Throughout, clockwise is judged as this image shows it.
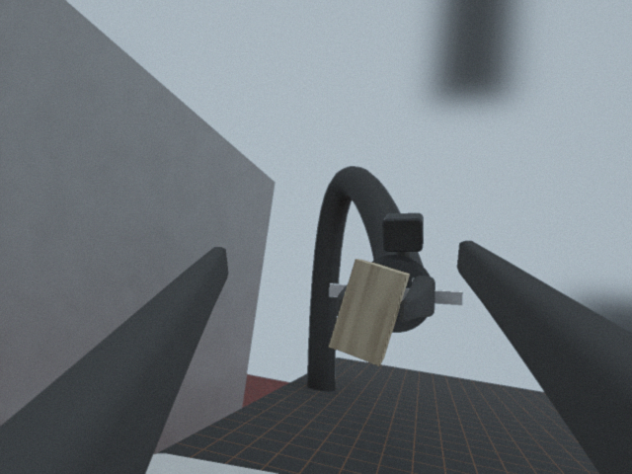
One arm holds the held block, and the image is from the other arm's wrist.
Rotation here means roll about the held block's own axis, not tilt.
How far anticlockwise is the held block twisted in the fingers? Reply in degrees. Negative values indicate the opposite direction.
-15
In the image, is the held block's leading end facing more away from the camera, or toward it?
toward
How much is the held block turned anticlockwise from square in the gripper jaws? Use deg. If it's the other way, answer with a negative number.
-15
